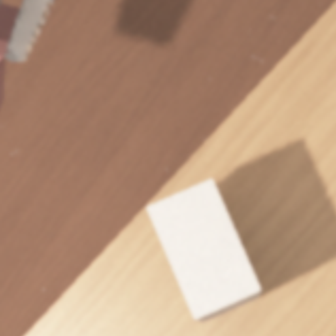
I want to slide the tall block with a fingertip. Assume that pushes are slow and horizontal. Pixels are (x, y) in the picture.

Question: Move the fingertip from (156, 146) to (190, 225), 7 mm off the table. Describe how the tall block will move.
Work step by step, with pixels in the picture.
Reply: In the picture, it goes mostly down.
The center of mass is at (207, 256). Projected to the push's height, it's at (210, 261).
The push's line passes through the center of mass.
Pushing down, through the center of mass, slides it with almost no turn.
Answer: It slides along with almost no turn.
